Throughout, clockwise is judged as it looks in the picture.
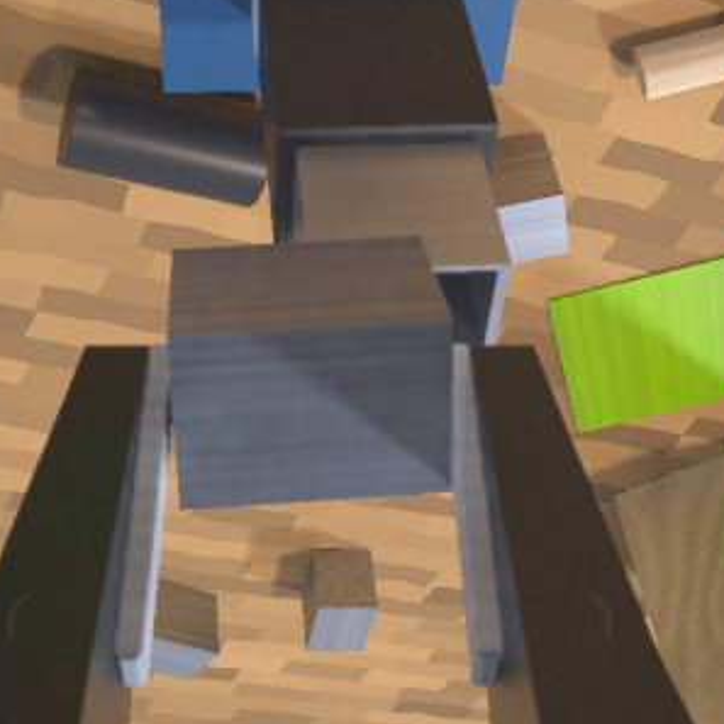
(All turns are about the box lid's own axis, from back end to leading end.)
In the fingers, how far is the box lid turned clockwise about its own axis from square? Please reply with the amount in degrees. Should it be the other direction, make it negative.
-2
